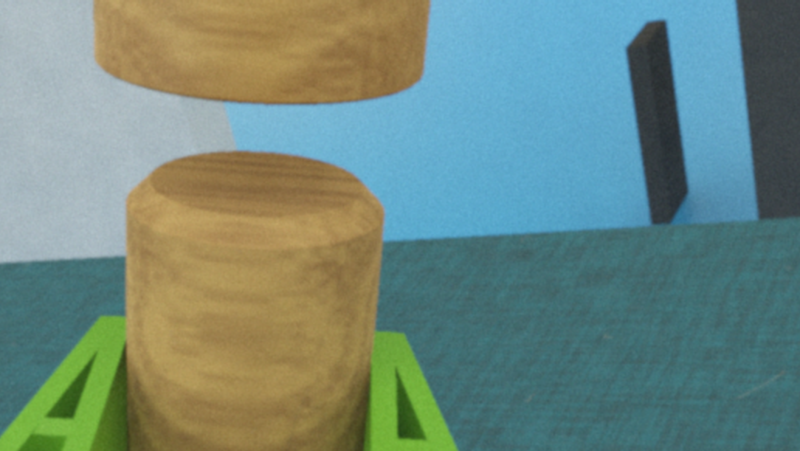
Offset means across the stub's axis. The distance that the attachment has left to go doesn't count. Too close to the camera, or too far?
Too far.
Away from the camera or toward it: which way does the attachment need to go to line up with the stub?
toward
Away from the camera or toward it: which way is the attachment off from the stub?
away
